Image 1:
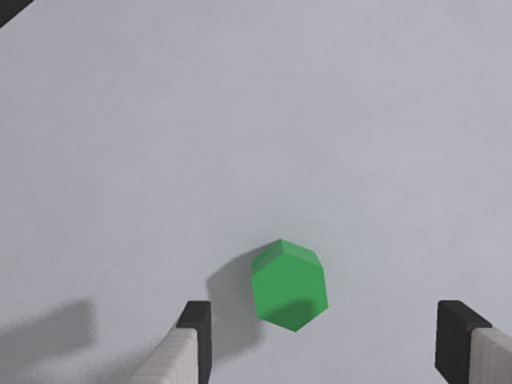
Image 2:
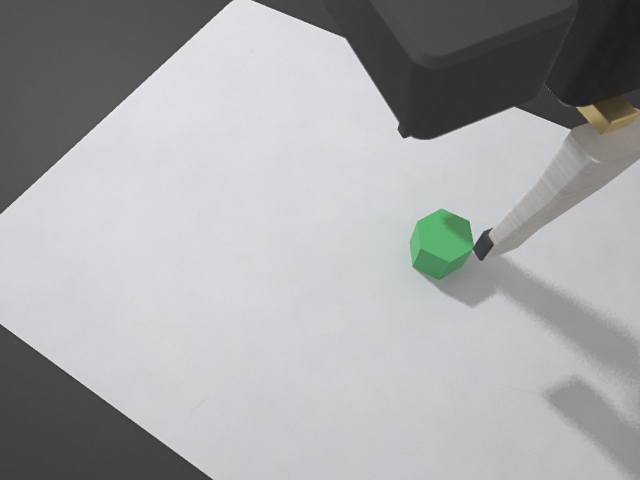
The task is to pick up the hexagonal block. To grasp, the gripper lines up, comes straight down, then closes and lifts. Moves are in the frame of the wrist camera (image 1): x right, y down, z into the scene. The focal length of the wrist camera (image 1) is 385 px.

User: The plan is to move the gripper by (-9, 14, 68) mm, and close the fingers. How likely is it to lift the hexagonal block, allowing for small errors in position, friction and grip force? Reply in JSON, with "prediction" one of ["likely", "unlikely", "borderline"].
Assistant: {"prediction": "borderline"}
